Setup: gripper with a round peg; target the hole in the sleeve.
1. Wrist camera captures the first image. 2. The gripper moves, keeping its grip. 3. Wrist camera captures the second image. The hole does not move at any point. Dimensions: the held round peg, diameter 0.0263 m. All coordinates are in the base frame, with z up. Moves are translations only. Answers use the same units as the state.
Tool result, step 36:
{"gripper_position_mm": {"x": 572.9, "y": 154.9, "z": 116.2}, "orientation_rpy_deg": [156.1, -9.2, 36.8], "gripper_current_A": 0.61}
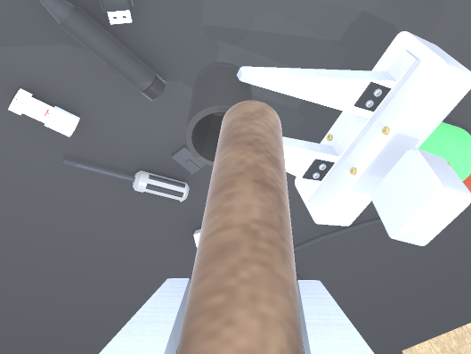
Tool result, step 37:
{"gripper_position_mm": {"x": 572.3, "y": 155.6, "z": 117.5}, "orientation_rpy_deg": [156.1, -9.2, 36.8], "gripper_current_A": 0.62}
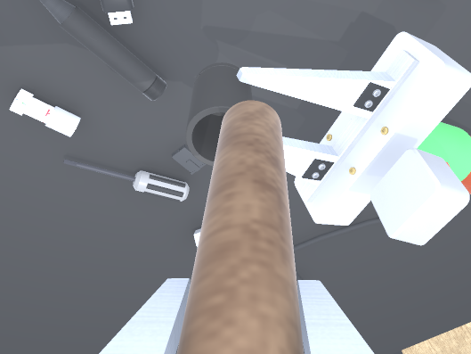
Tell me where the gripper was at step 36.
{"x": 572.9, "y": 154.9, "z": 116.2}
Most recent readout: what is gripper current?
0.62 A
